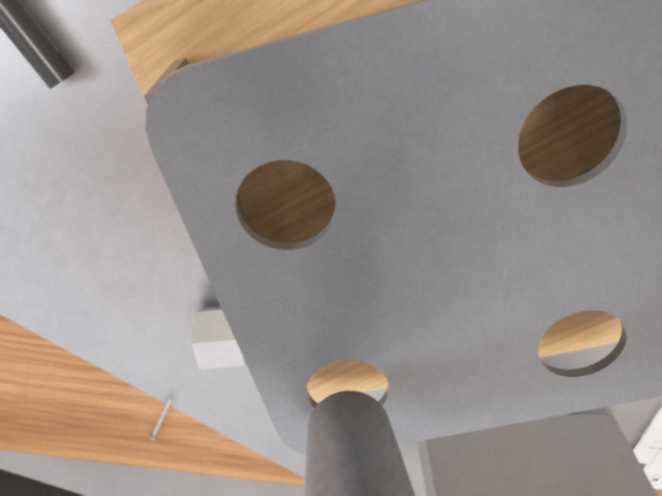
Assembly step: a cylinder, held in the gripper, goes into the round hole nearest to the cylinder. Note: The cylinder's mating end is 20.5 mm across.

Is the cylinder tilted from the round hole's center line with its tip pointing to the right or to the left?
left
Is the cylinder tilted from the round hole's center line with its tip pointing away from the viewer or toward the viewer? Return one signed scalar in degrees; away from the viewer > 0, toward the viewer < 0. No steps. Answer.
+27
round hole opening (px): [347, 391]
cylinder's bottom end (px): [349, 431]
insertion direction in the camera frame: [-0.01, -0.52, 0.85]
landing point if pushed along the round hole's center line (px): [347, 390]
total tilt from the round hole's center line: 27°
